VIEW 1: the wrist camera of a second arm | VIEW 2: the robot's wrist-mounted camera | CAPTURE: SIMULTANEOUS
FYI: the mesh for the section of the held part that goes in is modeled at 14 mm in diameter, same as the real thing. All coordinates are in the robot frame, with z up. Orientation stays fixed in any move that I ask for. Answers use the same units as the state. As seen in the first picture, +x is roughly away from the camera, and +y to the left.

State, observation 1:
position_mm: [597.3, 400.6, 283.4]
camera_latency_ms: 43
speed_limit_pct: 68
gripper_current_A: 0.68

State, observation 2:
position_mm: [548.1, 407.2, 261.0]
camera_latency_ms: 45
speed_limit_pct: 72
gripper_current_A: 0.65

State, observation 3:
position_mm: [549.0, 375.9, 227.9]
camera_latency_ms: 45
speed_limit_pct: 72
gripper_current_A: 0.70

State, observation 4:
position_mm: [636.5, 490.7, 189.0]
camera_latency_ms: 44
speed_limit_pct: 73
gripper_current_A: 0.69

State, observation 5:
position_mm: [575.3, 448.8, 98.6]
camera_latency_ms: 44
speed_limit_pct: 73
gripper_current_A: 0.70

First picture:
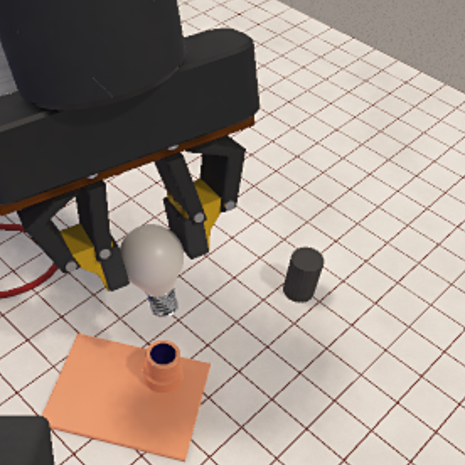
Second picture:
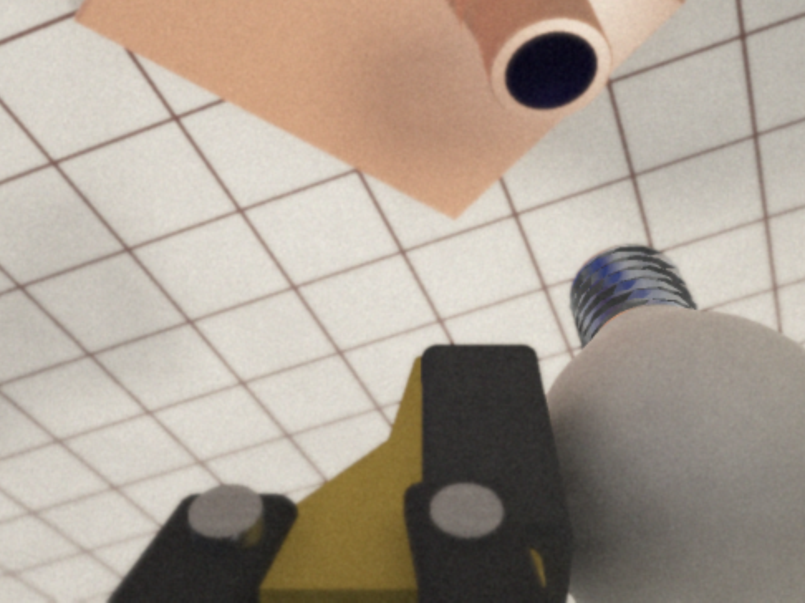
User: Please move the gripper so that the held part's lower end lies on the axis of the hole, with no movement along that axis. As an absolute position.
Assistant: [577.2, 449.4, 98.6]
